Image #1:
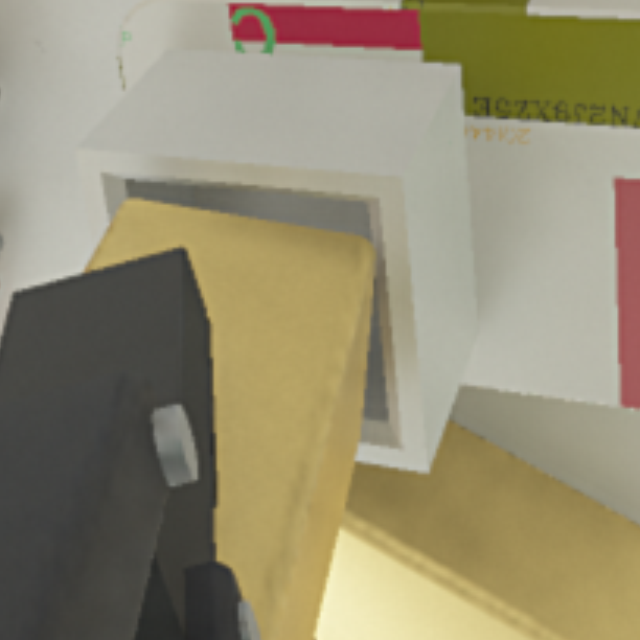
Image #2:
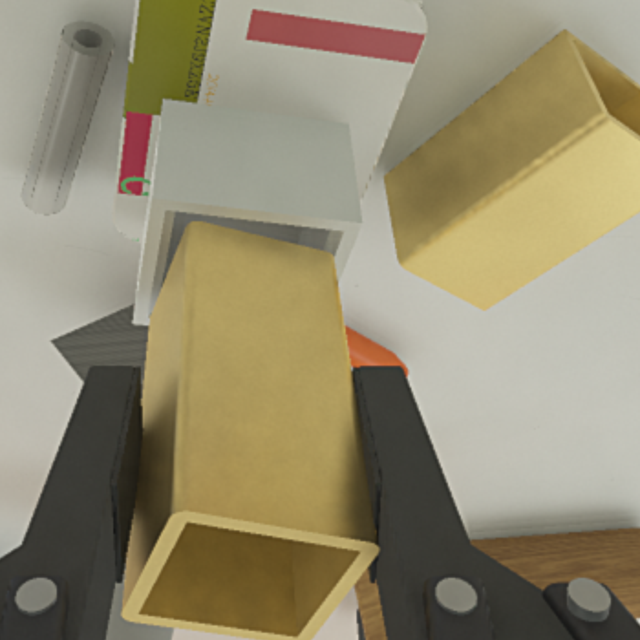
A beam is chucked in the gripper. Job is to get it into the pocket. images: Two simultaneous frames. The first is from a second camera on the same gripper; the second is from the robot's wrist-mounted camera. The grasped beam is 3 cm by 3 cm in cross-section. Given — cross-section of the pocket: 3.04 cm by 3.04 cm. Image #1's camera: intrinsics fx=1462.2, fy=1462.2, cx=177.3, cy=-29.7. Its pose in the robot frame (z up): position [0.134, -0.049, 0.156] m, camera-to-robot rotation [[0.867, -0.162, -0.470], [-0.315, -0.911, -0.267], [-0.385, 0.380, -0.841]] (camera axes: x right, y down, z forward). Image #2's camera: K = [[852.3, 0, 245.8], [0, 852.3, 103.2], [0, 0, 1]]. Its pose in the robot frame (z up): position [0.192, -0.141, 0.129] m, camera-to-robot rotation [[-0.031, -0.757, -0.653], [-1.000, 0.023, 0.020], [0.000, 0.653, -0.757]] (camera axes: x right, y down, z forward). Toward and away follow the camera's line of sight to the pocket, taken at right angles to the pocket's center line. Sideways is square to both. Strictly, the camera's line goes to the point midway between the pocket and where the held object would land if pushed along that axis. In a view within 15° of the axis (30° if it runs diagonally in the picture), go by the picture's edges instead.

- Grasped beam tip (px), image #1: (240, 325)
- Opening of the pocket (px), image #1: (250, 309)
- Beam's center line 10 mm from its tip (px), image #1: (220, 379)
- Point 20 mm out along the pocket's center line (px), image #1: (186, 416)
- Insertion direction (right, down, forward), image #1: [0.39, -0.38, 0.84]
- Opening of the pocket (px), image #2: (240, 276)
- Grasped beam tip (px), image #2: (239, 290)
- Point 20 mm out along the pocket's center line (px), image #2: (239, 364)
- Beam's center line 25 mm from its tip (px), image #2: (242, 395)
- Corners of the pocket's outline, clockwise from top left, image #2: (174, 218), (331, 236), (297, 327), (157, 313)
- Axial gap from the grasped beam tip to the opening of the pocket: 3 mm
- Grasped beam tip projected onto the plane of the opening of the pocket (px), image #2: (240, 276)
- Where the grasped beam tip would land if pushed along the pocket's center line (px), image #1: (250, 309)
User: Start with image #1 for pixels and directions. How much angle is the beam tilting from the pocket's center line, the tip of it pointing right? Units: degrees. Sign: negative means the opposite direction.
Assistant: -6
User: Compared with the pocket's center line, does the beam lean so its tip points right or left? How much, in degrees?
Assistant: 6° left
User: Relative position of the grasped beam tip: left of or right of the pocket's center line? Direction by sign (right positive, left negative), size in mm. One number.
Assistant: 0
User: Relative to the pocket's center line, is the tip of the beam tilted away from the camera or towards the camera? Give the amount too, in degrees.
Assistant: 4° away
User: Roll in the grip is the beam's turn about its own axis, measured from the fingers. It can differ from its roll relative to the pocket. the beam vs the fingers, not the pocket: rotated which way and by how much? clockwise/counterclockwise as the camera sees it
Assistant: clockwise, 19°
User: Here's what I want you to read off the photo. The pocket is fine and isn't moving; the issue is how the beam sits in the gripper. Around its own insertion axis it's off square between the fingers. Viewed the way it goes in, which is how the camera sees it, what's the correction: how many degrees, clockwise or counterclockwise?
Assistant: 19 degrees counterclockwise
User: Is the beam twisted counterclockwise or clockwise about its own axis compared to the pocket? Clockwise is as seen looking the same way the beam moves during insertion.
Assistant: Clockwise
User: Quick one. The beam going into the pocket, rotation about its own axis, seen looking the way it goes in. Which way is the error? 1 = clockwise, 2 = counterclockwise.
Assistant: 1
